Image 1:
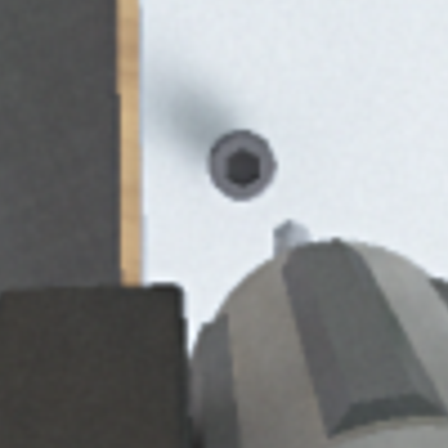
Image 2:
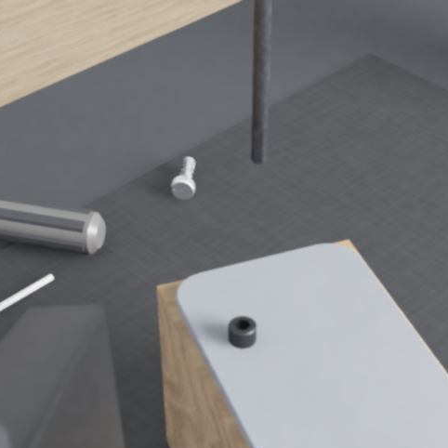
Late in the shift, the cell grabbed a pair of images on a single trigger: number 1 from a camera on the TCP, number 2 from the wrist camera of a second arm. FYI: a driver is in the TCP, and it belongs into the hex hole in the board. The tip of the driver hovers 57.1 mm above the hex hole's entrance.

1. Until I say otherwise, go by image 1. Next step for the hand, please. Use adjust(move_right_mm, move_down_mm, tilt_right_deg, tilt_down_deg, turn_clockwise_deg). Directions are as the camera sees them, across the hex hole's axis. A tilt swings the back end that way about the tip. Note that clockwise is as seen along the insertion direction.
adjust(-3.0, -1.4, 0, 0, 2)
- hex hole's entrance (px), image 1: (242, 167)
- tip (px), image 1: (290, 238)
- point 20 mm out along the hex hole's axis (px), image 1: (247, 184)
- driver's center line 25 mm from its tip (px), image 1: (302, 273)
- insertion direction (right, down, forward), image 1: [0.02, -0.21, 0.98]
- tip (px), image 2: (259, 160)
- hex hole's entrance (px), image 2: (242, 324)
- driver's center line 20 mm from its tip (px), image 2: (260, 89)
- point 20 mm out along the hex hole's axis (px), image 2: (243, 272)
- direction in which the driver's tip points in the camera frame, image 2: [-0.04, 0.70, 0.71]
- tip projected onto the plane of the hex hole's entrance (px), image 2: (254, 325)
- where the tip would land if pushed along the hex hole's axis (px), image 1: (267, 179)
